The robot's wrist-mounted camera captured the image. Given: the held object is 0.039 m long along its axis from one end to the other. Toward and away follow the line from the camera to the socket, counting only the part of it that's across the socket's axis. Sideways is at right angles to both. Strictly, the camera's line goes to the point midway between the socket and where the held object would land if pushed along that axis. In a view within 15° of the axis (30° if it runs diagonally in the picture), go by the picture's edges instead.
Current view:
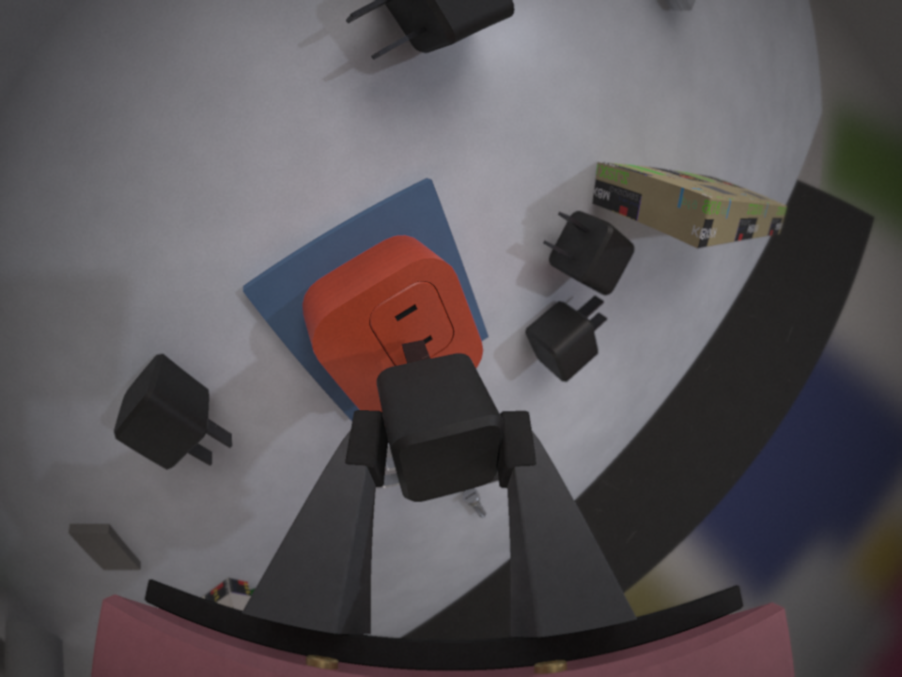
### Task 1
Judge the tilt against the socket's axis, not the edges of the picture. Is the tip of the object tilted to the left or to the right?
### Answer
The tip is tilted to the right.
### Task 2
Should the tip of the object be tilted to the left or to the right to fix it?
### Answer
The tip should be tilted to the left.
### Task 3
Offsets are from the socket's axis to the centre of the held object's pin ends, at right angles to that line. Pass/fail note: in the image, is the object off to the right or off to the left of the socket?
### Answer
Off to the left
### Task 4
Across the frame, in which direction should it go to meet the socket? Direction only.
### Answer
right
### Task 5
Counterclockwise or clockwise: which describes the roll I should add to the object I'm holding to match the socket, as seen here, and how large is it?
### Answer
Counterclockwise, 18°.
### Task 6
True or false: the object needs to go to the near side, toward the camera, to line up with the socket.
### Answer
True
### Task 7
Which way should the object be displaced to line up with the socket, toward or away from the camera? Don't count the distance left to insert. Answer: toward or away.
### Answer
toward
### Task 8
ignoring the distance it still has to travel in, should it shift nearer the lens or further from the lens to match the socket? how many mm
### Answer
nearer the lens, 6.3 mm
